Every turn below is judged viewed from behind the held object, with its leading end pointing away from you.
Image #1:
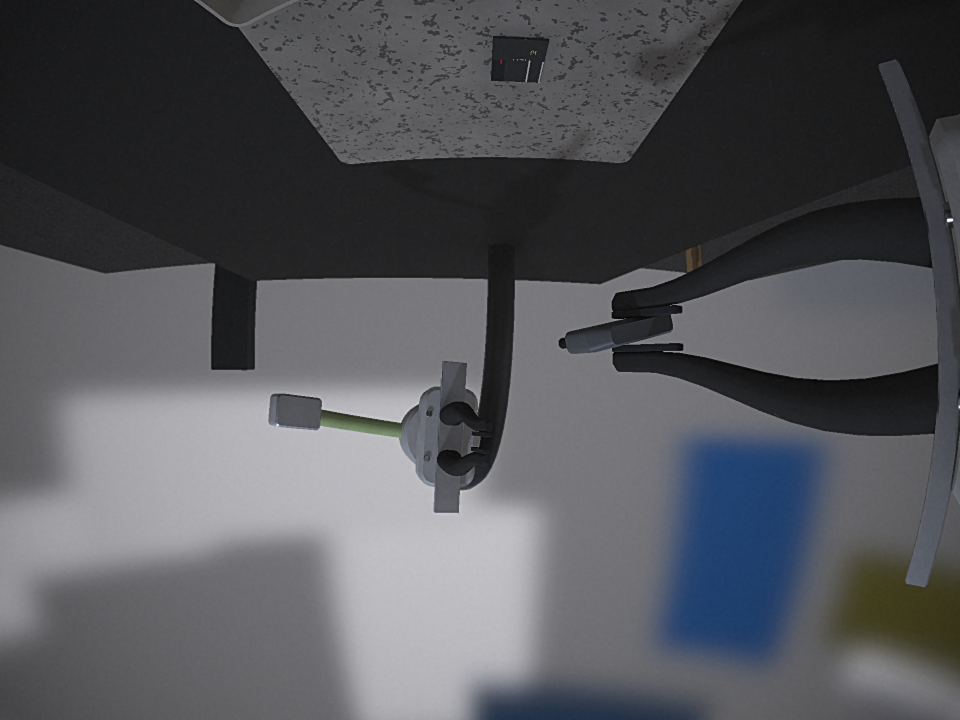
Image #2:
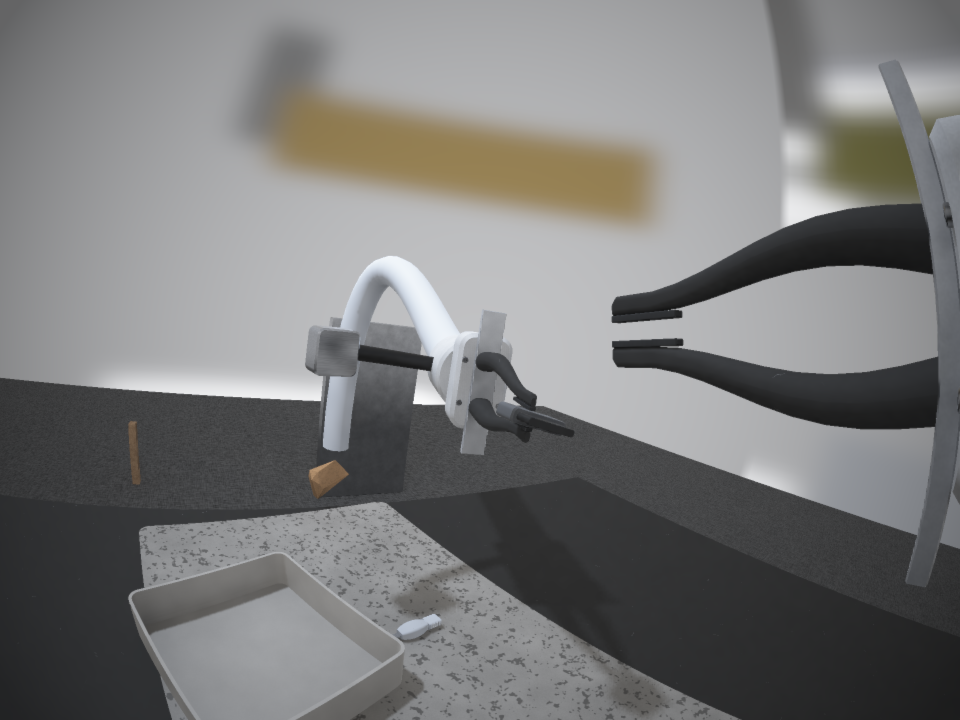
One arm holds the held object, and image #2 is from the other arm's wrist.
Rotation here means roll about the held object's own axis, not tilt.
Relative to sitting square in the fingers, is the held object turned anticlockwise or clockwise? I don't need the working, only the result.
Anticlockwise
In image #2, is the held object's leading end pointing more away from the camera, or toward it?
Toward
